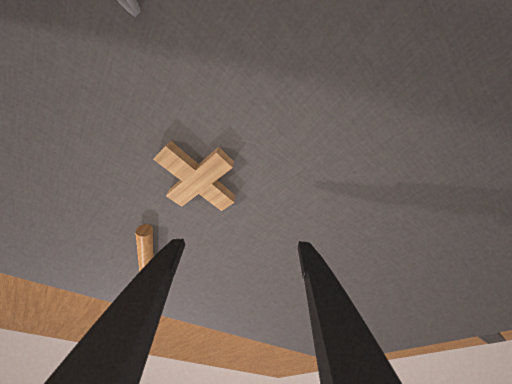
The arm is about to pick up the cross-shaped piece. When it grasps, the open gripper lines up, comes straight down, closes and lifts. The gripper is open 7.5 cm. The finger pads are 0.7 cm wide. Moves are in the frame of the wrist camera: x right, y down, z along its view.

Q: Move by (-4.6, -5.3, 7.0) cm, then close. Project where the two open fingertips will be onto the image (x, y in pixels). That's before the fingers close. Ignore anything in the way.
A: (165, 172) and (238, 173)

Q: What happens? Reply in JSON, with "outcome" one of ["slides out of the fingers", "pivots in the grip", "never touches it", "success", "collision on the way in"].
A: {"outcome": "success"}

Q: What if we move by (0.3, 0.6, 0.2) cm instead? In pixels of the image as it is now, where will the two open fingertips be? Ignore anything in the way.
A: (190, 249) and (301, 252)

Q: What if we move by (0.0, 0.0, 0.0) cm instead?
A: (184, 241) and (297, 243)
